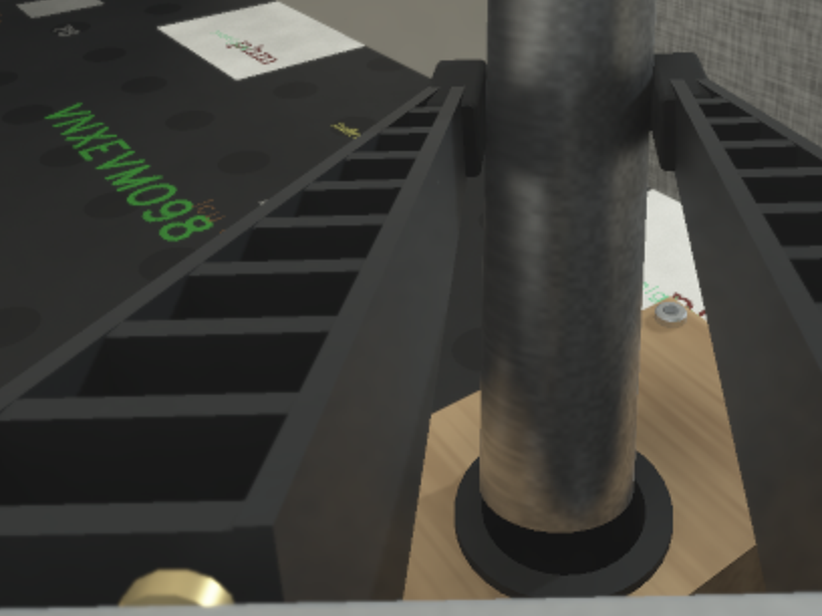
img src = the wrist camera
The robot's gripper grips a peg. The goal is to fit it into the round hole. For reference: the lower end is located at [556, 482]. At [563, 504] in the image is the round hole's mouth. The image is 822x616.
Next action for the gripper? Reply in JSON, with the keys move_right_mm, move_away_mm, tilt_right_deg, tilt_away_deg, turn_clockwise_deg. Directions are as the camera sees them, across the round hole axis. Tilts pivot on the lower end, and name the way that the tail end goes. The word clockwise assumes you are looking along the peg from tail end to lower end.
{"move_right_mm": 1.3, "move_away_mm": -1.9, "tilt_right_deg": 0, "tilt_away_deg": -12, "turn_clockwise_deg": 0}

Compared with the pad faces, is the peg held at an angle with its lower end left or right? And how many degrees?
4 degrees left
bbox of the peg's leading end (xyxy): [479, 439, 633, 532]
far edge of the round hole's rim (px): [565, 444]
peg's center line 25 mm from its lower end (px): [561, 335]
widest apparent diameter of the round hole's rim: 164 px
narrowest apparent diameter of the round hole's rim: 130 px
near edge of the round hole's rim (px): [561, 575]
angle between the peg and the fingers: 98 degrees
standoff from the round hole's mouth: 2.7 mm
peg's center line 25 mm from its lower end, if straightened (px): [560, 353]
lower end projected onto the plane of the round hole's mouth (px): [556, 495]
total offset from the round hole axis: 2.2 mm
